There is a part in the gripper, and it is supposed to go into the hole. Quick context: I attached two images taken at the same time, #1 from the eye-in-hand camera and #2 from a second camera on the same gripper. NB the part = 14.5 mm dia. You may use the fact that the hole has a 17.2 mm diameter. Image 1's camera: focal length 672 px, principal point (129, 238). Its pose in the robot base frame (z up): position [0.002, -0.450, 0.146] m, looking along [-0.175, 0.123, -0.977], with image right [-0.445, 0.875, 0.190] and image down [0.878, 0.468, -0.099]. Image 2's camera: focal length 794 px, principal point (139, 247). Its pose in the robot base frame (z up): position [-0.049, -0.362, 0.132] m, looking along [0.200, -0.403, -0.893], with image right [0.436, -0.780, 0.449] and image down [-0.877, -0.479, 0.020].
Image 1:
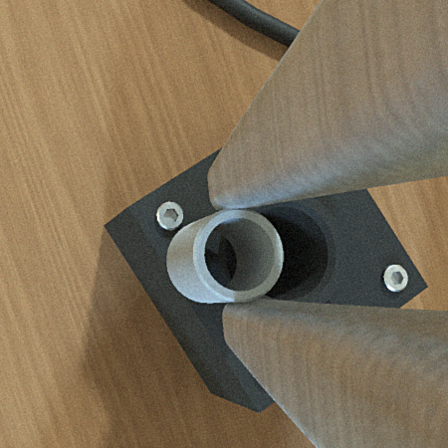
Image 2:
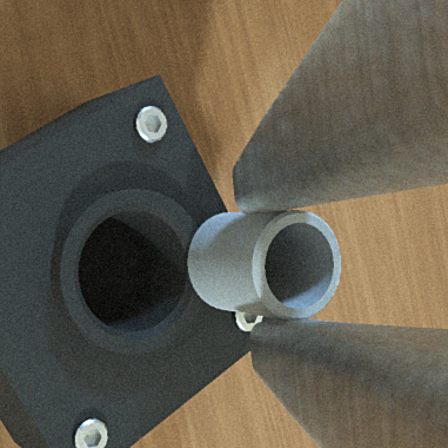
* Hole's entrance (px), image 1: (286, 252)
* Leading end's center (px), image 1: (206, 261)
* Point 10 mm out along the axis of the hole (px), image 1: (312, 247)
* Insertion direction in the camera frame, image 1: [-0.19, 0.10, 0.98]
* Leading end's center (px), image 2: (229, 261)
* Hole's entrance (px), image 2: (137, 271)
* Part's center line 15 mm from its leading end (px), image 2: (292, 265)
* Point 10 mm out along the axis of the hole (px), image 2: (172, 275)
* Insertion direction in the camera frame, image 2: [-0.45, -0.02, 0.89]
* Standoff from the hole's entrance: 0.0002 m
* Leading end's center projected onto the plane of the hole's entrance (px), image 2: (229, 261)
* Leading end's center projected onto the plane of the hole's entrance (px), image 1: (206, 261)

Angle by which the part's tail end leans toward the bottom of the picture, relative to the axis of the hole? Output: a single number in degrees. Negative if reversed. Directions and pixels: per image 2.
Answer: 0

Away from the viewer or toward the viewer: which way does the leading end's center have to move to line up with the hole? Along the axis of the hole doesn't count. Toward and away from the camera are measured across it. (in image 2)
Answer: Toward

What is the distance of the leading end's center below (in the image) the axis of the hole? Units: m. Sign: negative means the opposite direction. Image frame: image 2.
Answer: -0.0026

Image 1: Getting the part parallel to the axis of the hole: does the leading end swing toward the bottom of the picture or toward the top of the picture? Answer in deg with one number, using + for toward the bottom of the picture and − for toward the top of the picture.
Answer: 0
